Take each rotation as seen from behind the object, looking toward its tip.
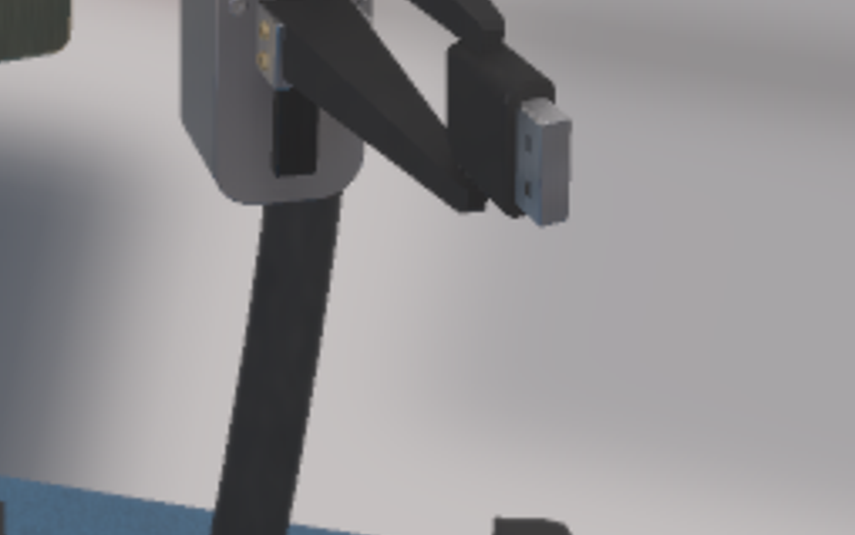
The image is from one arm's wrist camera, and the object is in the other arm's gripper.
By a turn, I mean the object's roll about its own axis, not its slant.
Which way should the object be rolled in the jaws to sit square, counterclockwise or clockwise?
Counterclockwise
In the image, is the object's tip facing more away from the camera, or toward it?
Toward
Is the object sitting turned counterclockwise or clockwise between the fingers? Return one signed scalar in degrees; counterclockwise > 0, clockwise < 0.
-6
